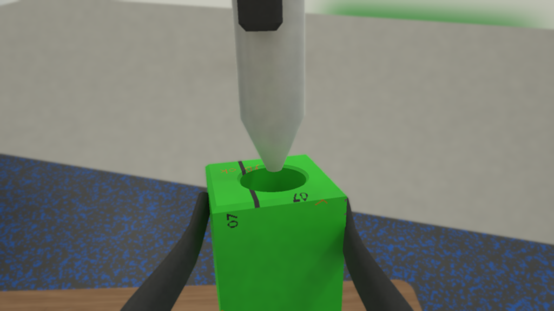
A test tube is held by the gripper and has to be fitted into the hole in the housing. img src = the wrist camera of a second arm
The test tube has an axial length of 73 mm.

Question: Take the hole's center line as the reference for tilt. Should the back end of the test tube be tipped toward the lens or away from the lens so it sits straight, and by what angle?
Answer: Away from the lens, 2°
